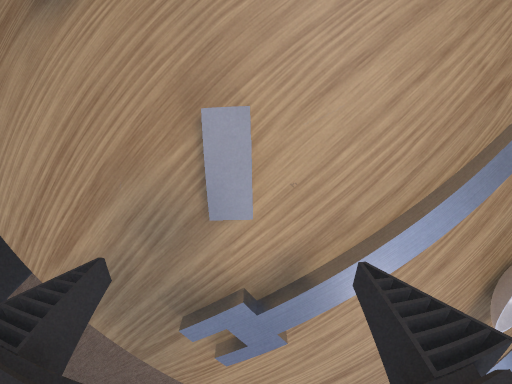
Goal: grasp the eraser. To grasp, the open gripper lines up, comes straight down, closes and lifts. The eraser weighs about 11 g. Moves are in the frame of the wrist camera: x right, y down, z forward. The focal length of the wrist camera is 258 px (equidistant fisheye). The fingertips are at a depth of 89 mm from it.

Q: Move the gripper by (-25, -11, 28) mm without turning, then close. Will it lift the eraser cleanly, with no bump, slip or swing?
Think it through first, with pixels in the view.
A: Open fingertips: (95, 230) and (284, 235)
Their height above the table: 22 mm
Way in: clear.
Between the pads: nothing. They close 11 mm short of it.
Answer: No

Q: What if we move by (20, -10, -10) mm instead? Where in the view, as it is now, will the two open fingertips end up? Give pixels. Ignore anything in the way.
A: (139, 254) and (415, 250)

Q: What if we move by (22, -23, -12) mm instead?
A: (138, 219) and (425, 216)

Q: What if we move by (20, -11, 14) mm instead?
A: (163, 240) and (386, 237)
